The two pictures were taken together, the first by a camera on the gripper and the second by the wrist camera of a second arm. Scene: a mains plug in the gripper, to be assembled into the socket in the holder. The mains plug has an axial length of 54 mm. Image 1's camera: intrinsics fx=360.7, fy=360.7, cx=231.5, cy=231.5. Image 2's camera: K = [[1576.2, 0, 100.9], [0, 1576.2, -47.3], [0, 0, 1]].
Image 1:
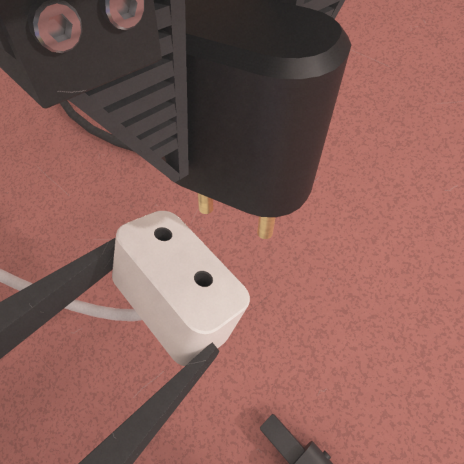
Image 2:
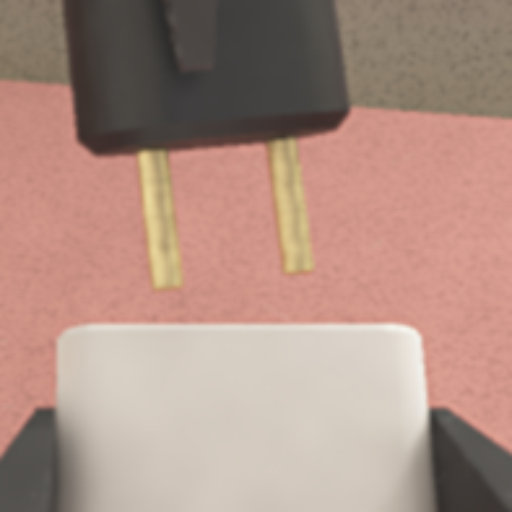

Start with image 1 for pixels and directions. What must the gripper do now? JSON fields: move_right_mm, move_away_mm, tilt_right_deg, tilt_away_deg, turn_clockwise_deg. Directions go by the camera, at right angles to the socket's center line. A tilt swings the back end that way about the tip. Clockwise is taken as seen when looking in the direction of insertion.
{"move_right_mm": -10.6, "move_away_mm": -9.0, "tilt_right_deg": 14, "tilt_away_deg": 10, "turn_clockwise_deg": 19}
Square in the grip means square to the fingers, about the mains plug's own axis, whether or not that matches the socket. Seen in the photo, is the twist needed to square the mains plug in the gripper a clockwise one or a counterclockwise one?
It's a clockwise twist.
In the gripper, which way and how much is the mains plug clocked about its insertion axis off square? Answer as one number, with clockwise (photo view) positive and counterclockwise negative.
-19°
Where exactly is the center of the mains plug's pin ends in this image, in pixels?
x=234, y=221
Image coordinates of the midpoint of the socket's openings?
x=182, y=255
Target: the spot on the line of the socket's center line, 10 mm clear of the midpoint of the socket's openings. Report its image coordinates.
x=189, y=233
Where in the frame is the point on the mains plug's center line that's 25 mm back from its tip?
x=236, y=154
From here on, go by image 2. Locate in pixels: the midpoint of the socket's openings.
x=214, y=349
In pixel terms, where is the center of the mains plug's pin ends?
x=234, y=282
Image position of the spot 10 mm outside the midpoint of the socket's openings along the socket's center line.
x=211, y=267
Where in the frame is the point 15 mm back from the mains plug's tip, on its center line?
x=220, y=167
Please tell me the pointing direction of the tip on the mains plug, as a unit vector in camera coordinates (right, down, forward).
[0.11, 0.97, -0.19]
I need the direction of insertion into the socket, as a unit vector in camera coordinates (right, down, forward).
[0.00, 0.89, -0.46]
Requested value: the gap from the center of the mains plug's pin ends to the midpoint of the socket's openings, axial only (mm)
12
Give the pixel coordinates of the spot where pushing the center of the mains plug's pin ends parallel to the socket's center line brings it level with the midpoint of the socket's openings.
x=238, y=373
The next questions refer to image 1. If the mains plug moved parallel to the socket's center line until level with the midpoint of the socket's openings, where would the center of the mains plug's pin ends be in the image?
x=223, y=247
